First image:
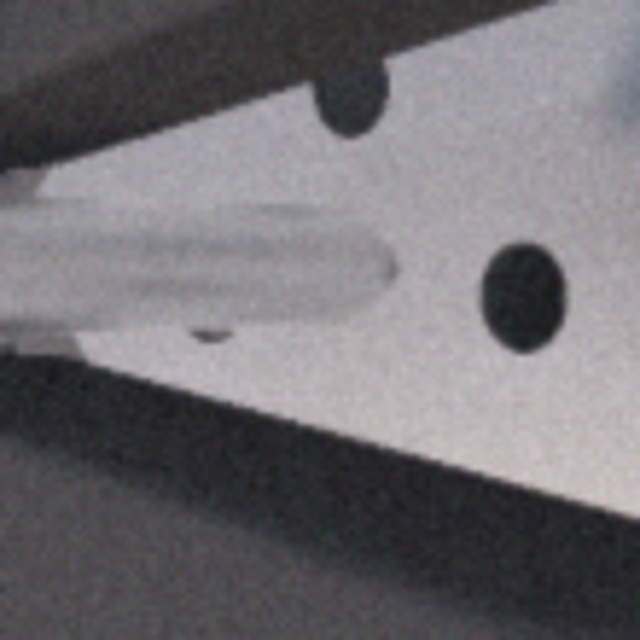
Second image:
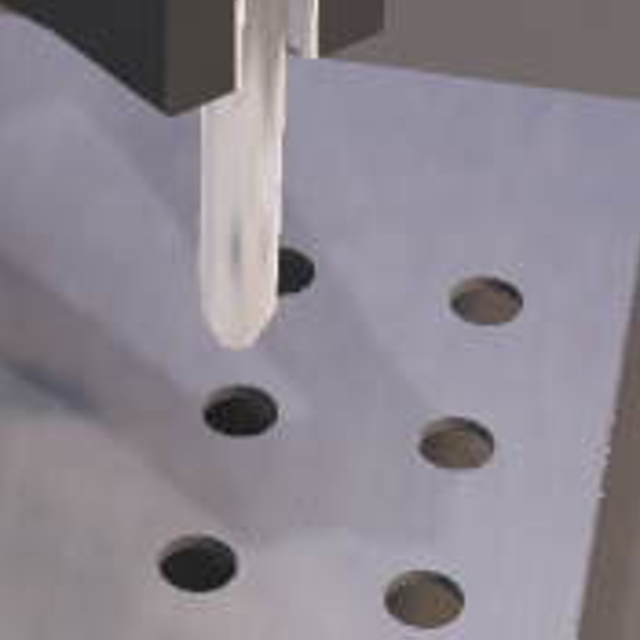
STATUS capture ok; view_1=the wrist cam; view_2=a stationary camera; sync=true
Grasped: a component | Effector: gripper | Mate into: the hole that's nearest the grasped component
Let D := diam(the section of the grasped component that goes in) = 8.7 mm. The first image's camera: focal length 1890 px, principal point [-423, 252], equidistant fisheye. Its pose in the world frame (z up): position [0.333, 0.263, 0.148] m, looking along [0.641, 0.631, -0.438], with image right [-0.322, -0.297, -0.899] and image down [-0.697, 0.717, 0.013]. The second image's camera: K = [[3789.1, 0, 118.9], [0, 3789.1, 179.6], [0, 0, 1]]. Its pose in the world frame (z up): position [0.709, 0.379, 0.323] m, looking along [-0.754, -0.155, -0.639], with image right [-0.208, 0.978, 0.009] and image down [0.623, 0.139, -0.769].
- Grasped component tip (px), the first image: [379, 264]
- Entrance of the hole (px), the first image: [522, 297]
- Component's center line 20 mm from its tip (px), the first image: [190, 265]
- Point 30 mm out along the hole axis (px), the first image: [271, 310]
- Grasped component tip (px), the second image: [236, 337]
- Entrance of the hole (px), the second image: [239, 410]
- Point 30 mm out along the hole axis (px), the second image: [247, 212]
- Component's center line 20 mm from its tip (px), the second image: [240, 202]
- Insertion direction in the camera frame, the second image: [-0.01, 0.77, 0.64]
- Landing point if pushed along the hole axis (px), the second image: [232, 433]
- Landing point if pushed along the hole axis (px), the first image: [495, 261]
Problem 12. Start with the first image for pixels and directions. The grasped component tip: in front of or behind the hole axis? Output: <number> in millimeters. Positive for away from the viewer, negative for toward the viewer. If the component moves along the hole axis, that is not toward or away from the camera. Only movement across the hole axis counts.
2.6
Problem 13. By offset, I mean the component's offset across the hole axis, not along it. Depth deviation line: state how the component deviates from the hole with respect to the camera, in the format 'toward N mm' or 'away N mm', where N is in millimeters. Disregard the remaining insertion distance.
away 2.6 mm
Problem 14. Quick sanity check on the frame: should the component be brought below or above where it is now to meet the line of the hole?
Below
